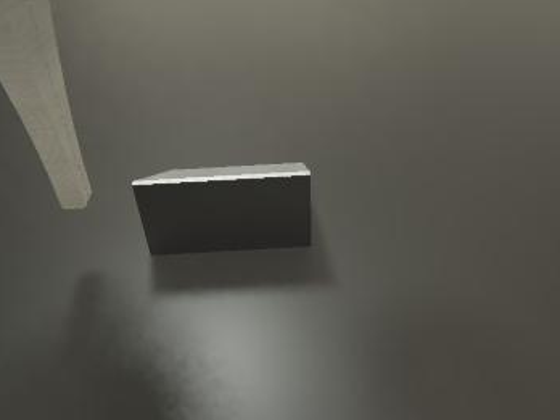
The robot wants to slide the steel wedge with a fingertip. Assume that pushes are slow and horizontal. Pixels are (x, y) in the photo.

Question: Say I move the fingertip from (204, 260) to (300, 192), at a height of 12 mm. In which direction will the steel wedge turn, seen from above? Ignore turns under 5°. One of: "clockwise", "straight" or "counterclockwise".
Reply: counterclockwise
